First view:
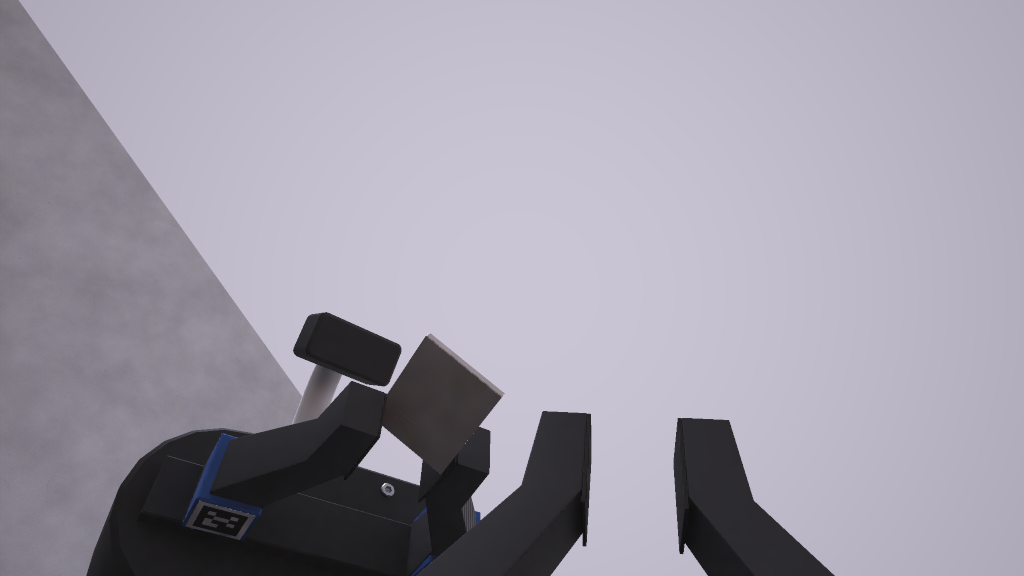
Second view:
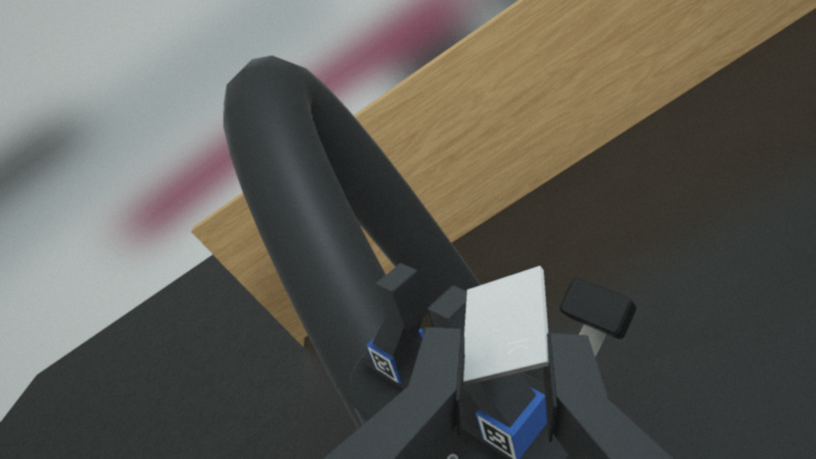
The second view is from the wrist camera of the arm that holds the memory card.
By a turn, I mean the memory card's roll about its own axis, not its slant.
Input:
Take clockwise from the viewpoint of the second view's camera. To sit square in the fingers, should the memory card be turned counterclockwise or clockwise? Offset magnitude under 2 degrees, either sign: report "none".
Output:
clockwise
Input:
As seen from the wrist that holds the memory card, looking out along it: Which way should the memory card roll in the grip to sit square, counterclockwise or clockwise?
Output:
clockwise
